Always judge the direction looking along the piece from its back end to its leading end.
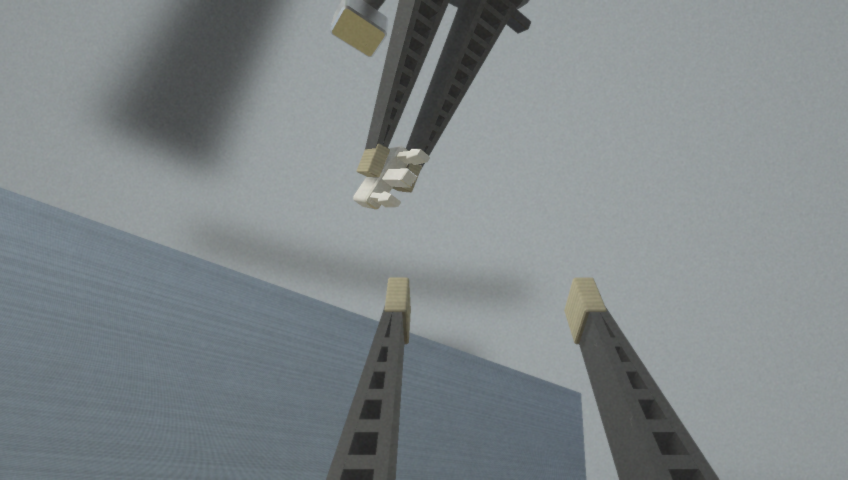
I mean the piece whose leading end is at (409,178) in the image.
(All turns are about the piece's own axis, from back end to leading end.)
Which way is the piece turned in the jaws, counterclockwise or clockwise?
counterclockwise
